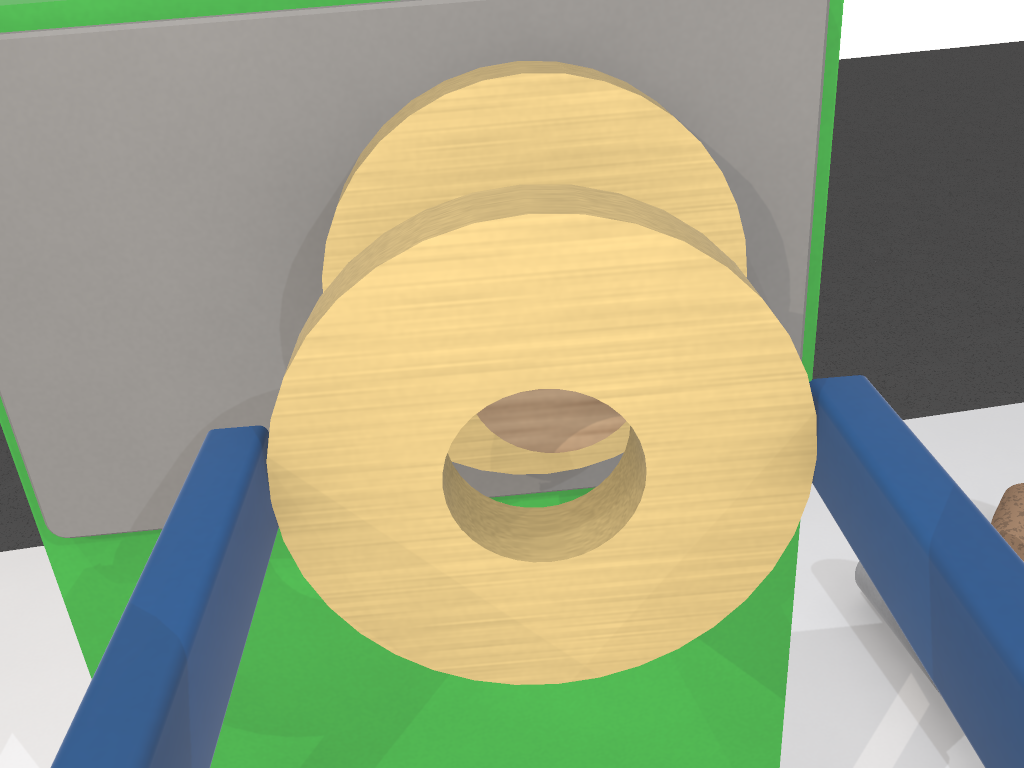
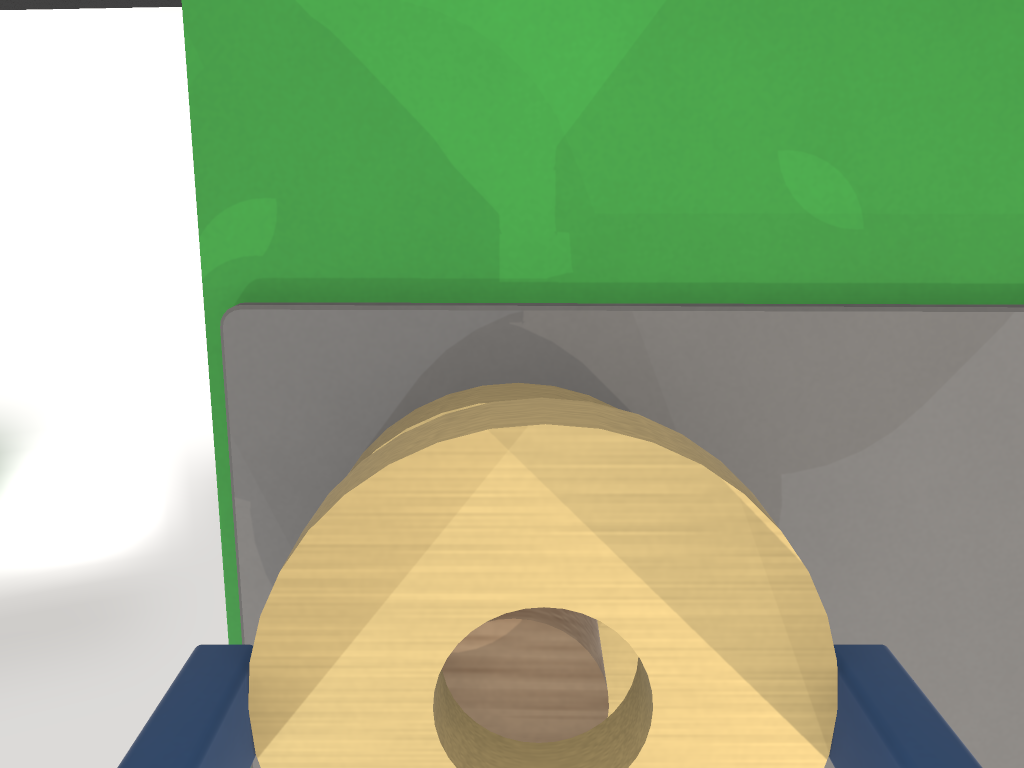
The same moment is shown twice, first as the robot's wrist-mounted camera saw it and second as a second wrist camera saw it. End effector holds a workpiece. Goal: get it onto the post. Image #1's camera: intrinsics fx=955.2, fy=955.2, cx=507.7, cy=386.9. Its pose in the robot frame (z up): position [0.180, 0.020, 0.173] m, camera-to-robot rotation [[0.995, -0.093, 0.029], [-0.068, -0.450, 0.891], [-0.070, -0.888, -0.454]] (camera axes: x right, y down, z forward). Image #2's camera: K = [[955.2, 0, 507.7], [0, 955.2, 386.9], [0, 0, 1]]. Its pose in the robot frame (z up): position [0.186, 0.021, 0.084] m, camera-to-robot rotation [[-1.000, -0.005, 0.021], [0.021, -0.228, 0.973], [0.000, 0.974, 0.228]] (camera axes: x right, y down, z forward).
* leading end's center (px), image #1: (537, 429)
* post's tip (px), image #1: (557, 372)
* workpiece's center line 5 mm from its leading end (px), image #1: (541, 456)
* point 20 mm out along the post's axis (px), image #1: (587, 487)
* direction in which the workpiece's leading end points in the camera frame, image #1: [-0.05, -0.45, 0.89]
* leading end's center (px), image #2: (539, 654)
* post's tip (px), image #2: (514, 705)
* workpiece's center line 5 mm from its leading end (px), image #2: (541, 683)
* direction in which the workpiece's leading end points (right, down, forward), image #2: [0.00, -0.23, 0.97]
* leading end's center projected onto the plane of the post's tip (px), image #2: (539, 651)
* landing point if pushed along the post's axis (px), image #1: (536, 426)
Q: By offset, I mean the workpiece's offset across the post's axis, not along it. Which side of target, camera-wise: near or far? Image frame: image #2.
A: Near.
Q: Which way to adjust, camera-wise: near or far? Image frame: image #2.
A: Far.
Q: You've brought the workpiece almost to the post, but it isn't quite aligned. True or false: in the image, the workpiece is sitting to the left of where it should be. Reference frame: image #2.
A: False
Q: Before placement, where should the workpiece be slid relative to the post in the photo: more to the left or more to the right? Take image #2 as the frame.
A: It should be slid more to the left.
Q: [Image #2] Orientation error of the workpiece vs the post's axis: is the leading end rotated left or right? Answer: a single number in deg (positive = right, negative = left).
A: -1
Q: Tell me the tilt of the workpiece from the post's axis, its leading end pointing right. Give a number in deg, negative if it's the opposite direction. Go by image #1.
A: 1
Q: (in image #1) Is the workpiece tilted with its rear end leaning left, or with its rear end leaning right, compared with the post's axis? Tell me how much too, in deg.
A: 1° left
